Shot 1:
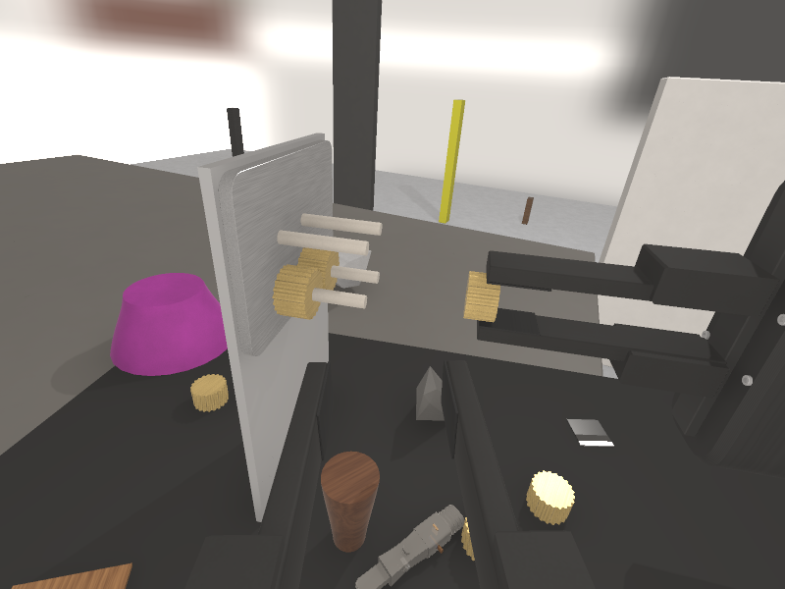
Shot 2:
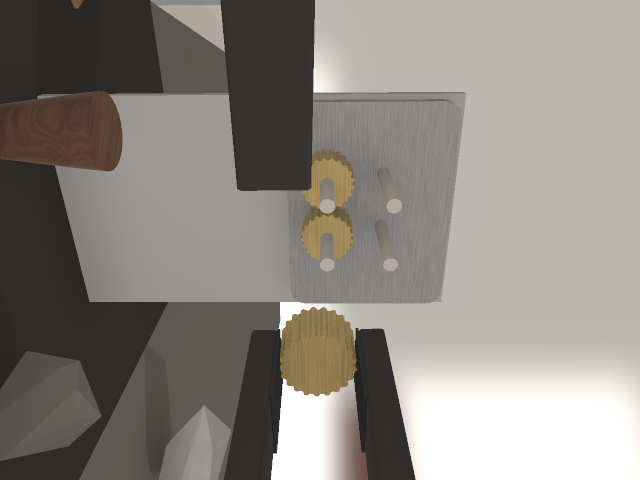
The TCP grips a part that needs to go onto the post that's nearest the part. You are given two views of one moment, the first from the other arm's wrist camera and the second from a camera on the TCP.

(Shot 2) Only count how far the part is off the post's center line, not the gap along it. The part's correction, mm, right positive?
4 mm

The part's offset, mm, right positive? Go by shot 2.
-4 mm

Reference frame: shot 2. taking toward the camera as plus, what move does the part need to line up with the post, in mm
+2 mm

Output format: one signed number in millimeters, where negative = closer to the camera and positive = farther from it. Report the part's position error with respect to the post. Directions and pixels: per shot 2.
2

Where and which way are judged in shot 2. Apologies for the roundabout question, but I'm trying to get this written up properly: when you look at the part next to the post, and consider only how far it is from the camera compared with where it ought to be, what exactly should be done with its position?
Move it closer to the camera
